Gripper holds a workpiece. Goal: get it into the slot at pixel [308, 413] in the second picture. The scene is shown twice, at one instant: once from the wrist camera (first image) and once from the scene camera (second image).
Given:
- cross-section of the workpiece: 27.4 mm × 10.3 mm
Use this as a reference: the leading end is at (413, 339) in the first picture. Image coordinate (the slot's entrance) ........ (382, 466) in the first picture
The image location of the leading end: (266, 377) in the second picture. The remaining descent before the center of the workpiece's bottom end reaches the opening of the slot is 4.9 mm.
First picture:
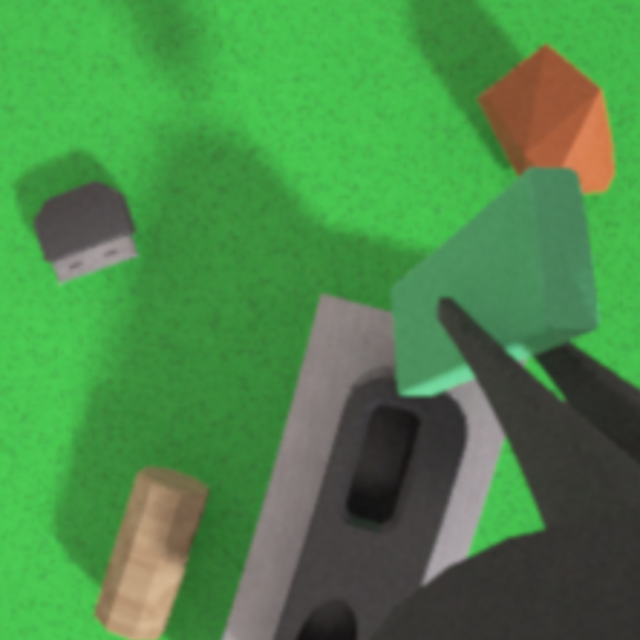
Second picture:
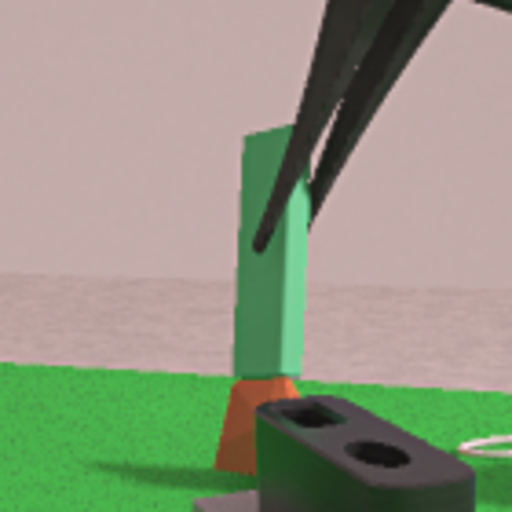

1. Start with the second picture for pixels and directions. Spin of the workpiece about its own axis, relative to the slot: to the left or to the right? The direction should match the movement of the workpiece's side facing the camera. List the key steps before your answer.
Across its leading end, its midline runs from (255, 376) to (276, 379)
Matched to the slot, that would run from (253, 376) to (278, 378)
So it's rolled about 17° to the right
So: right
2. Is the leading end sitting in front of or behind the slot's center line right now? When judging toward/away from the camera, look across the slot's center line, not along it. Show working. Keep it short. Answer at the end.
Leading end at (266, 377), slot at (308, 413)
Gap along the axis ≈ 4.9 mm
Pushed straight in, it lands at (266, 392)
Its miss has a component of 22.8 px away from the viewer
Scale that way ≈ 0.76 px/mm
Offset = 22.8 / 0.76 = 30.0 mm
So: behind
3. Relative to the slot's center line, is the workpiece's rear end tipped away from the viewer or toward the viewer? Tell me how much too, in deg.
away, 19°
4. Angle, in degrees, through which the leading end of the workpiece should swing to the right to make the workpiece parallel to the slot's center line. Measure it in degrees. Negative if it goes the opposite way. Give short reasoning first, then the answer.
Leading end at (266, 377)
50 mm back along its center line: (272, 231)
If it were straight, that would be at (260, 230)
The difference has a component of 12.1 px to the right
At about 2.98 px/mm, that's 12.1 / 2.98 = 4.1 mm
Its rear end leans asin(4.1 / 50) = 5° that way, so its leading end points to the left
So: 5
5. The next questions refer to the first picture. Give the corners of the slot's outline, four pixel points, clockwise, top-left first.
(374, 402), (424, 415), (390, 529), (341, 515)
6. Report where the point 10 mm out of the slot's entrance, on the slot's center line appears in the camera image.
(383, 473)
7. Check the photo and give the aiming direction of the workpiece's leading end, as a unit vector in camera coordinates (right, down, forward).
[0.01, 0.19, 0.98]
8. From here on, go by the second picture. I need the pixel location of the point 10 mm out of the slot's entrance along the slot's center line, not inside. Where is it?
(307, 383)
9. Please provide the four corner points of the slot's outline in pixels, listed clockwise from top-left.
(271, 405), (309, 400), (346, 421), (307, 427)
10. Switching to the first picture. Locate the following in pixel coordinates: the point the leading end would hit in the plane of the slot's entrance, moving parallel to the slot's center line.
(412, 338)
